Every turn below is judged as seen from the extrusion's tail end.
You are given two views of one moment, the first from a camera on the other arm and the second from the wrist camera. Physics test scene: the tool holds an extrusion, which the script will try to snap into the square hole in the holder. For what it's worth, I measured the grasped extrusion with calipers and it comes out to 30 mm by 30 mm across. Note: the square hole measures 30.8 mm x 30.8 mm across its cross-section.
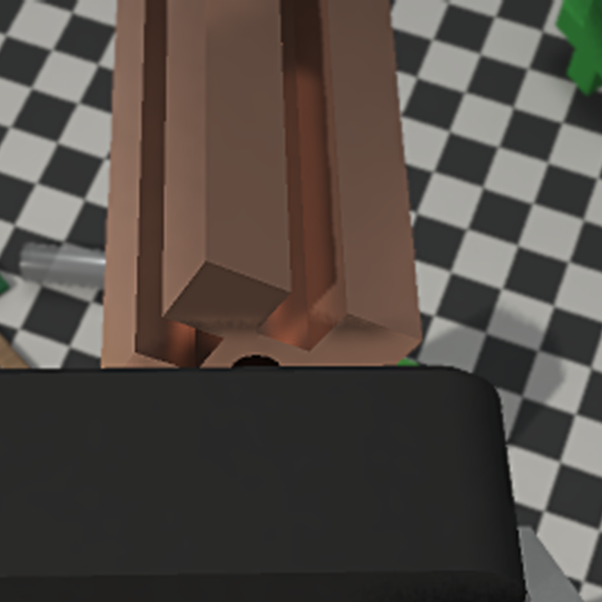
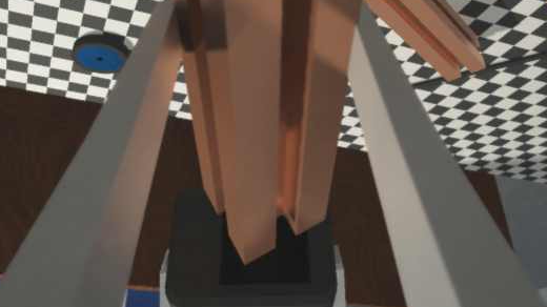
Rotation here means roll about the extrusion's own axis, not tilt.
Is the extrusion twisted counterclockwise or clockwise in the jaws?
counterclockwise

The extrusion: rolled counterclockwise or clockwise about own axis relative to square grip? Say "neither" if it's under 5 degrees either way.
counterclockwise
